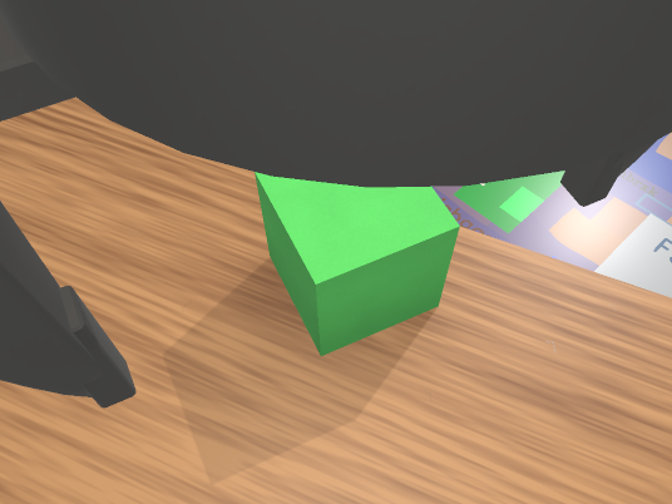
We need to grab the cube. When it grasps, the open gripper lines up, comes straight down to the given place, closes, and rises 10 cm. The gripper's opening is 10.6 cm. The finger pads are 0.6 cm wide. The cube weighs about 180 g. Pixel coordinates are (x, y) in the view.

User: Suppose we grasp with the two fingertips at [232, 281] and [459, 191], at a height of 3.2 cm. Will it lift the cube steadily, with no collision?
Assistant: Yes
